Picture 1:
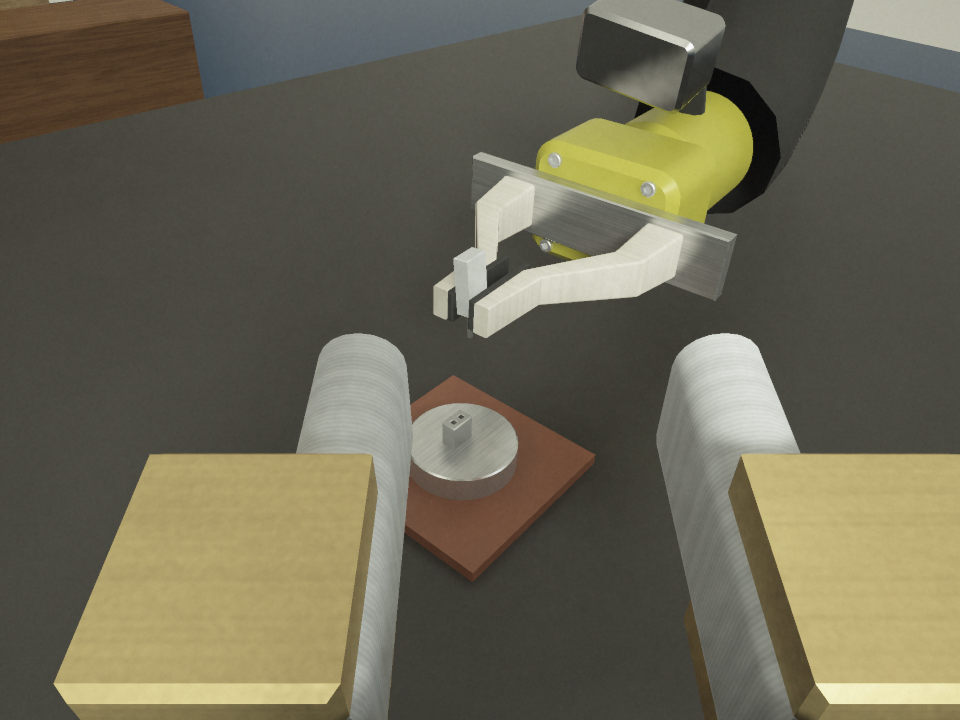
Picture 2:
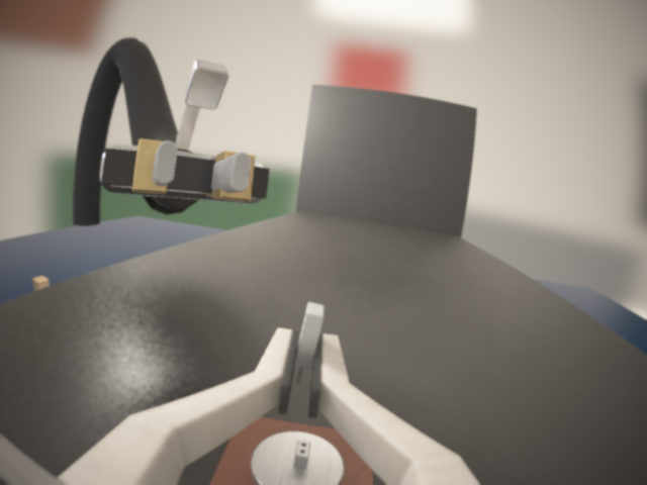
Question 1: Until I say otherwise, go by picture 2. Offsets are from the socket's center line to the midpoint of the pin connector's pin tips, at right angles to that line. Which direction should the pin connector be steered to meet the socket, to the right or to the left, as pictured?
It should be steered to the right.
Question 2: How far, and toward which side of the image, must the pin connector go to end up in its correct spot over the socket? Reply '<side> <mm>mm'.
right 4.7mm
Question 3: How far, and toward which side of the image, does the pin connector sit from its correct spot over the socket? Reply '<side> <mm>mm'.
left 4.7mm
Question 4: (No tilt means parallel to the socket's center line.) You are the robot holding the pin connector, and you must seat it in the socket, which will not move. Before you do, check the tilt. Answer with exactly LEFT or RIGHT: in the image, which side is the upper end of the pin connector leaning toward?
RIGHT
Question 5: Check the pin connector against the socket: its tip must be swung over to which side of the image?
Right
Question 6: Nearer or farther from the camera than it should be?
nearer
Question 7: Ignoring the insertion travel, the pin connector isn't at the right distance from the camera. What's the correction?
Move it farther from the camera.
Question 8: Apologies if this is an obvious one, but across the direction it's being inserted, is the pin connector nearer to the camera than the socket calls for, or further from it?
nearer
